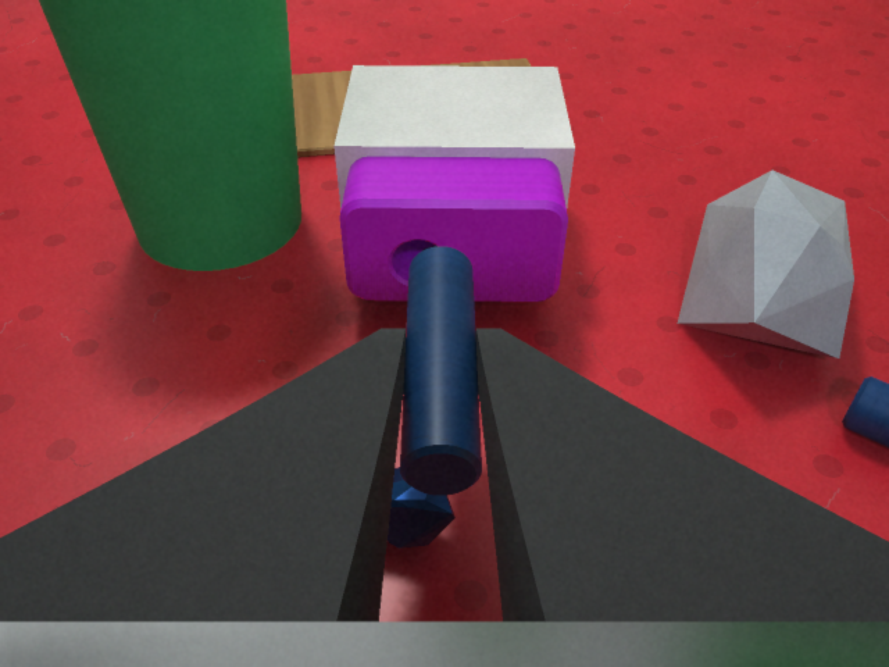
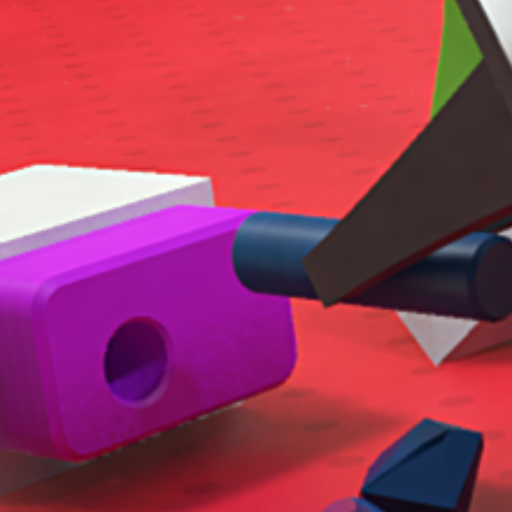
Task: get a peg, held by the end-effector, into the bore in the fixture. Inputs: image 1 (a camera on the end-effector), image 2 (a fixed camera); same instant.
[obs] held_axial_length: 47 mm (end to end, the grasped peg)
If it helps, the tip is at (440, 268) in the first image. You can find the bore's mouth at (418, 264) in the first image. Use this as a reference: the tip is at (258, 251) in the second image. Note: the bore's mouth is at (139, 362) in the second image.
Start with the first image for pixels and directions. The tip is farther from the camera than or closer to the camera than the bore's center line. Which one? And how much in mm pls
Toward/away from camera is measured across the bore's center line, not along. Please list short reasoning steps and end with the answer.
The first image: tip at (440, 268), bore at (418, 264)
The second image: tip at (258, 251), bore at (139, 362)
Let g be the gap along the axis, d the offset away from the first image's camera, and s the offset to the right in the first image
s ≈ 4.6 mm
In the first image it looks 0.6 mm out along the axis: 0.61 g + 0.79 d - 0.02 s = 0.6
In the second image it looks -18.2 mm across the axis (down is positive): 0.94 d - 0.33 s = -18.2
Solving: g = 24.1 mm, d = -17.7 mm
Answer: 17.7 mm closer
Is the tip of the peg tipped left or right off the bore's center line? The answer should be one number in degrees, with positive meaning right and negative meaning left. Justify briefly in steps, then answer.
Tip at (440, 268)
30 mm back along its center line: (440, 386)
If it were straight, that would be at (437, 384)
The difference has a component of 3.3 px right
At about 6.24 px/mm, that's 3.3 / 6.24 = 0.5 mm
Its tail end leans asin(0.5 / 30) = 1° that way, so its tip points left
Answer: -1
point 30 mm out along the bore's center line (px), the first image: (412, 356)
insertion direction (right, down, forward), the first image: [0.02, -0.68, 0.73]
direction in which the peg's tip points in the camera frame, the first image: [0.00, -0.69, 0.72]
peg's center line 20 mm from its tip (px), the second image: (357, 263)
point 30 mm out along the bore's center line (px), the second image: (276, 381)
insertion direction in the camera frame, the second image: [-0.77, -0.10, 0.63]
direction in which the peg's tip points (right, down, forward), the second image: [-0.78, -0.11, 0.61]
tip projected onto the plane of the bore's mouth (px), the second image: (149, 240)
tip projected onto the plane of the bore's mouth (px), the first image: (442, 198)
